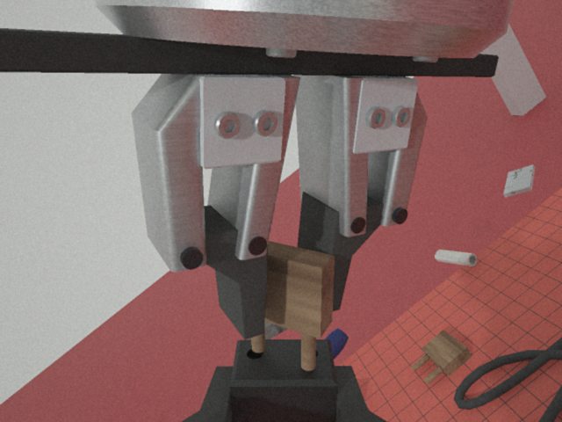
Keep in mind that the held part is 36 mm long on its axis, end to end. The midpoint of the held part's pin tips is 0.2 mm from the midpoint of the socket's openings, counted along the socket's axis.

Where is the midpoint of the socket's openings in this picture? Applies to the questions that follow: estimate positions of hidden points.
(282, 353)

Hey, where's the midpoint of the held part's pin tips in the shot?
(282, 358)

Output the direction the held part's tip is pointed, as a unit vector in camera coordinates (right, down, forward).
[0.01, 0.93, 0.38]

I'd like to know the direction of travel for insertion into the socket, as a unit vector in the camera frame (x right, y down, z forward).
[0.01, 0.93, 0.37]

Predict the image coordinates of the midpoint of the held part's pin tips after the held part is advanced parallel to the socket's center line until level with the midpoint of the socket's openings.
(282, 358)

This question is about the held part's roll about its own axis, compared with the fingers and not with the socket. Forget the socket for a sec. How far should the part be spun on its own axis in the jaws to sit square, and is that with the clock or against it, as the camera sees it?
31.5 degrees with the clock

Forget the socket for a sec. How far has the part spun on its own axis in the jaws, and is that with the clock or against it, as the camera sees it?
31.5 degrees against the clock

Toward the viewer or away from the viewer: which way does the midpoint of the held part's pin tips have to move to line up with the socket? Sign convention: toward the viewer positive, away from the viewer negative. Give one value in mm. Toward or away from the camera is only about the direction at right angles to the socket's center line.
-2.3

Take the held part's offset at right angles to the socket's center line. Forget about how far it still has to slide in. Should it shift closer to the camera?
No

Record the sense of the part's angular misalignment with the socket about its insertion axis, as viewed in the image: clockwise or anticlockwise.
clockwise

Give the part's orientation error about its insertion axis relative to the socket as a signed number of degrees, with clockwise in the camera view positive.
27.5°
